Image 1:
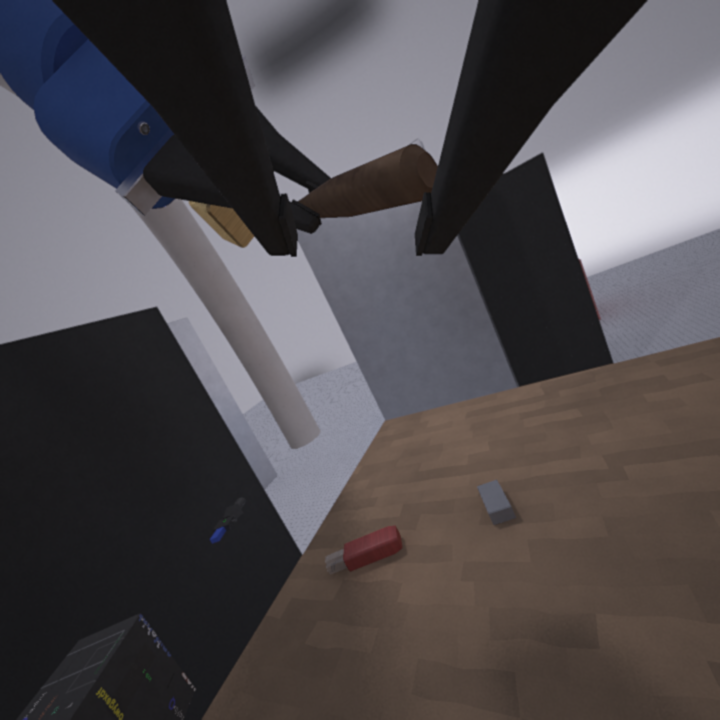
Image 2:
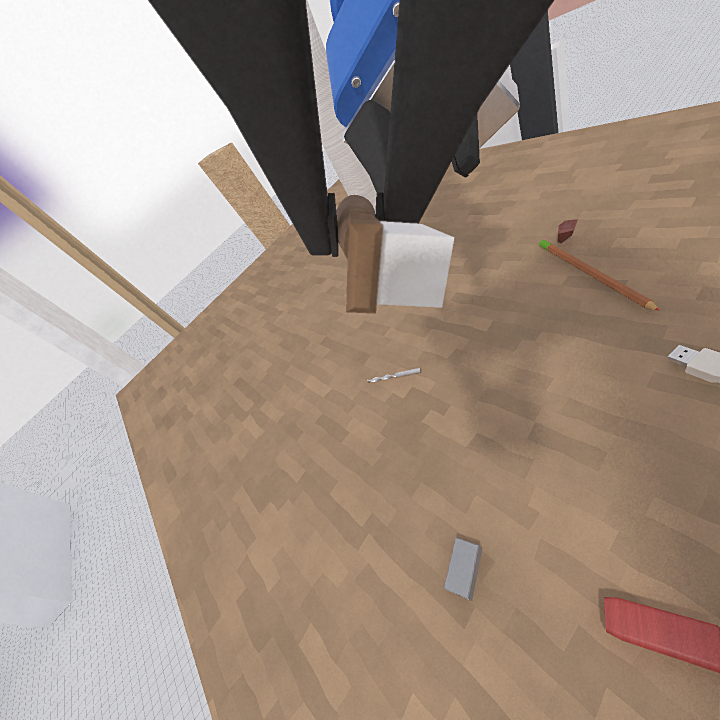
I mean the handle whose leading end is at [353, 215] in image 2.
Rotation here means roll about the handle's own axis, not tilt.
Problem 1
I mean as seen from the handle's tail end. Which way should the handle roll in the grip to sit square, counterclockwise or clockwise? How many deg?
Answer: 4 degrees counterclockwise

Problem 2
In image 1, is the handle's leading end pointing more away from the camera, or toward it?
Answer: toward

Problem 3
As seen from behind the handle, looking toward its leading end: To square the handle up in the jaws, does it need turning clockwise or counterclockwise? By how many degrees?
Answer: 4 degrees counterclockwise
